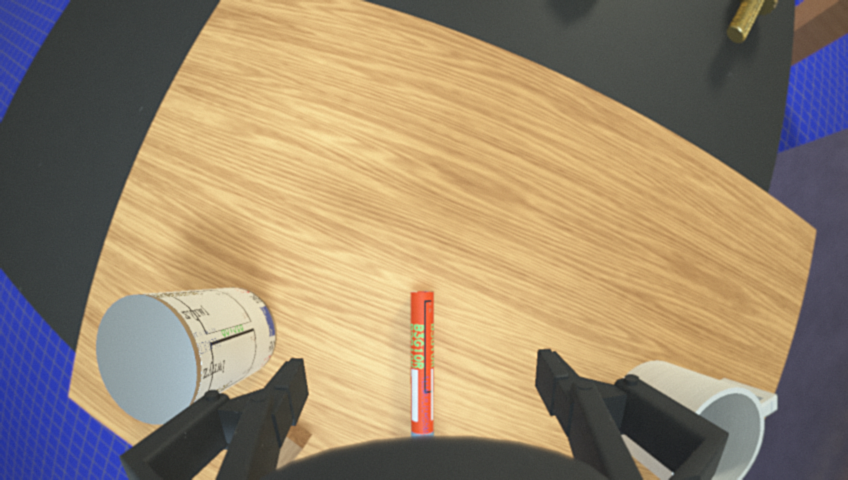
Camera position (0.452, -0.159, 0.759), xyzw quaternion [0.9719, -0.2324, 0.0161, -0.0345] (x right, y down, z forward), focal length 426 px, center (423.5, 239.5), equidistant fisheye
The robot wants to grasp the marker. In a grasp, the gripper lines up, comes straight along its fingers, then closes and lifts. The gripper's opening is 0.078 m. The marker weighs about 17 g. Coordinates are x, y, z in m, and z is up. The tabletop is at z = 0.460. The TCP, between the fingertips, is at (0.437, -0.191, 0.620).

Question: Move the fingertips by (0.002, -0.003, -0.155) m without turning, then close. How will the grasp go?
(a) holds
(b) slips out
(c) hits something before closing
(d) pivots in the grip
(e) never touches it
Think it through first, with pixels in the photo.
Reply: Open fingertips: (367, 325) and (479, 320)
Their height above the table: 0.005 m
Way in: clear.
The fingers overlap it by 0.013 m from their tips.
Width at the pads: 0.016 m
Once gripped, the pads press on it head-on.
Weight: about 17 g
Center of mass: (422, 391)
The pads can hold that.
Answer: a
